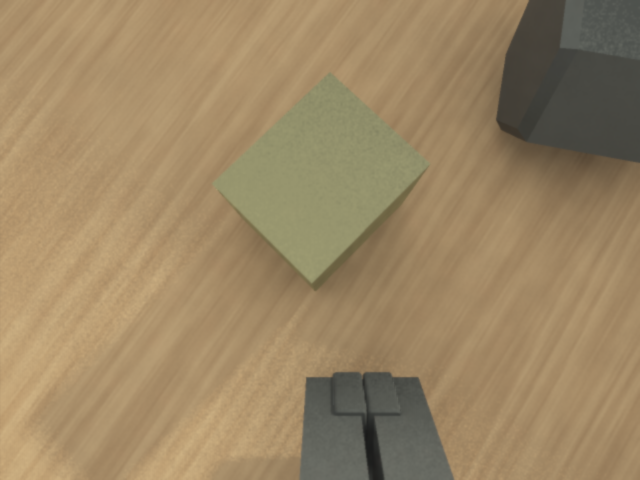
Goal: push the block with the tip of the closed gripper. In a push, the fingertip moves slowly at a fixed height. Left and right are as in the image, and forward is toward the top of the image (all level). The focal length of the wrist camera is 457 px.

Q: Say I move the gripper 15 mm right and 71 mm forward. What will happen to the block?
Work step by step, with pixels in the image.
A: The push goes from (361, 403) to (406, 158).
In the image, it goes mostly up.
The center of mass is at (321, 195). Projected to the push's height, it's at (321, 201).
The push's line passes right of the center of mass.
Pushing up, right of the center of mass, turns it counterclockwise.
Answer: It slides, and turns counterclockwise by about 25° (seen from above).
